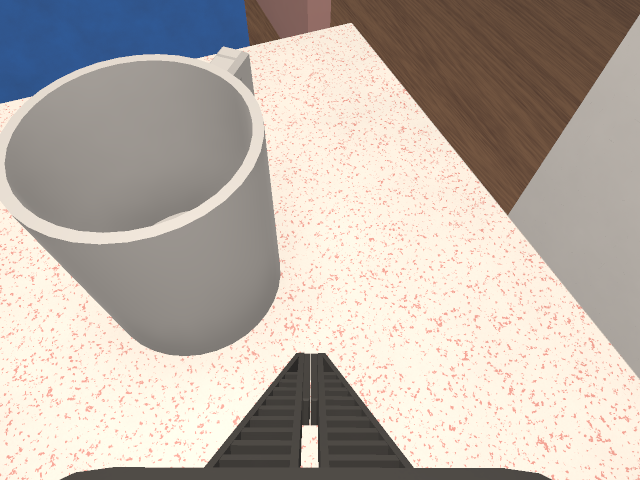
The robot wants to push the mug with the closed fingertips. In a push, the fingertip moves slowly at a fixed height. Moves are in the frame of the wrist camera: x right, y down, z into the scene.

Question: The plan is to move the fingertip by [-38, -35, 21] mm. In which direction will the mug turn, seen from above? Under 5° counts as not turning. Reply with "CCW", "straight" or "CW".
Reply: straight

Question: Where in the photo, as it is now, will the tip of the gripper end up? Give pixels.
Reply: [221, 268]
